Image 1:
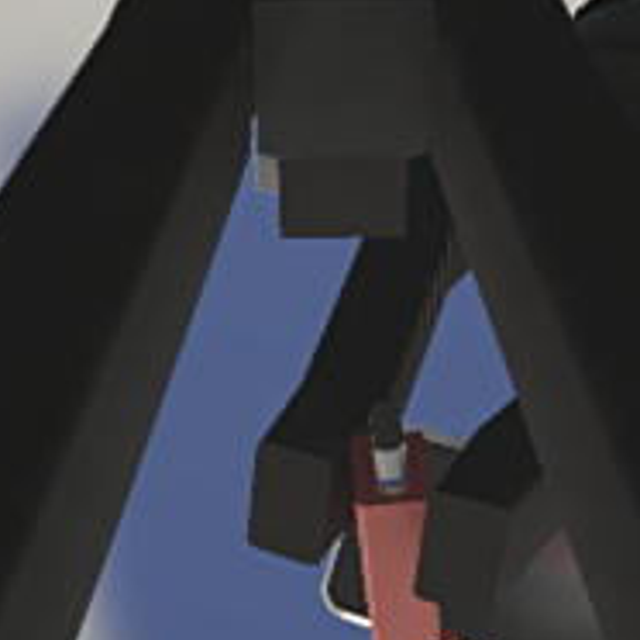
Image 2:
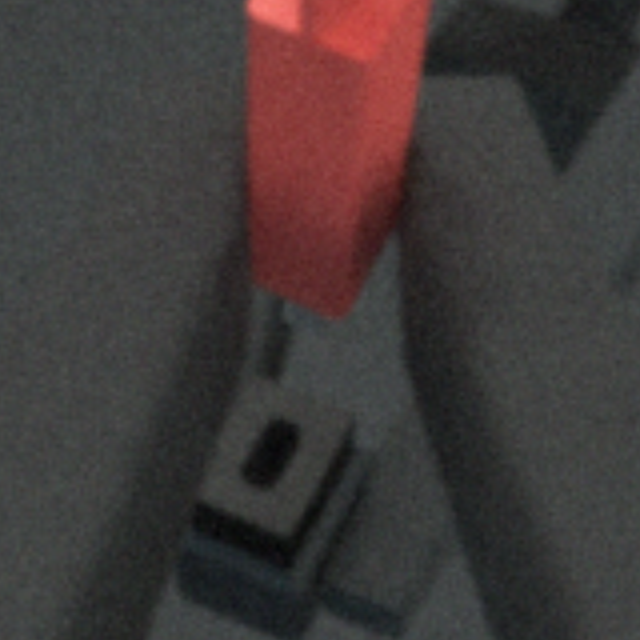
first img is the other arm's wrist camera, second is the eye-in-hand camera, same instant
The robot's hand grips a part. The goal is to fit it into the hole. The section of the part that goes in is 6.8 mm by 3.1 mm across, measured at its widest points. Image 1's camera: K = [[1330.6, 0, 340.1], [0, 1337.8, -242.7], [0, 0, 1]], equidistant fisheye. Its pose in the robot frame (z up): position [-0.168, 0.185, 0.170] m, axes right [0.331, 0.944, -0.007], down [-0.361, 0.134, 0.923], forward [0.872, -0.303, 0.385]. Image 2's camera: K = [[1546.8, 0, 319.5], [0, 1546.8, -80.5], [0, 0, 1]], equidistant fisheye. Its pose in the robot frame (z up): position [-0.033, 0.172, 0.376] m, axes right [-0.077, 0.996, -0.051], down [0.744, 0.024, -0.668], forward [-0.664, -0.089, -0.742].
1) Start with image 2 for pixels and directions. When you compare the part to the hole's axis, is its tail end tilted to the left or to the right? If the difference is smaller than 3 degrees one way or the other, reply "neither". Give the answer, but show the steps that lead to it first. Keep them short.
Tip at (319, 293)
30 mm back along its center line: (338, 55)
If it were straight, that would be at (321, 12)
The difference has a component of 15.1 px to the right
At about 16.92 px/mm, that's 15.1 / 16.92 = 0.9 mm
Its tail end leans asin(0.9 / 30) = 2° that way, so its tip points to the left
Answer: neither
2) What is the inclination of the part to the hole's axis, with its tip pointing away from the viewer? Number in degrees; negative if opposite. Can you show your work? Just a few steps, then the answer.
Tip at (319, 293)
30 mm back along its center line: (338, 55)
If it were straight, that would be at (321, 12)
The difference has a component of 40.4 px toward the viewer
At about 12.28 px/mm, that's 40.4 / 12.28 = 3.3 mm
Its tail end leans asin(3.3 / 30) = 6° that way, so its tip points away from the viewer
Answer: 6
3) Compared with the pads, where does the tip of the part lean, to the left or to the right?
Left
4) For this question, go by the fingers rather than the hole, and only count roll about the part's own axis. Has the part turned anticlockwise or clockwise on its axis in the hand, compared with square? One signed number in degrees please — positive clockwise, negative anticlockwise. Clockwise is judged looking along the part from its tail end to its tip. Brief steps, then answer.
Across its tip, its midline runs from (300, 285) to (337, 302)
Square in the fingers, that would run from (298, 293) to (339, 294)
So it's rolled about 26° clockwise
Answer: 26
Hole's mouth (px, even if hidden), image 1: (340, 189)
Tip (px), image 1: (386, 425)
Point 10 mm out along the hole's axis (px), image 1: (341, 280)
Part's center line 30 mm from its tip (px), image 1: (401, 590)
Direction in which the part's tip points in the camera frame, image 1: [-0.08, -0.93, -0.36]
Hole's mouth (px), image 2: (271, 453)
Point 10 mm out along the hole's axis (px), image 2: (269, 398)
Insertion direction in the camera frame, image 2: [0.00, 0.74, 0.67]
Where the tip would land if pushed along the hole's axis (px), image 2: (317, 467)
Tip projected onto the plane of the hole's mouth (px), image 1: (391, 192)
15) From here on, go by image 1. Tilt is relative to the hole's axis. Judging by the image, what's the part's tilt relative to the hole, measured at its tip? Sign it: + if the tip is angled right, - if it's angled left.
-4°
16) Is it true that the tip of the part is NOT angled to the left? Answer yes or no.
no
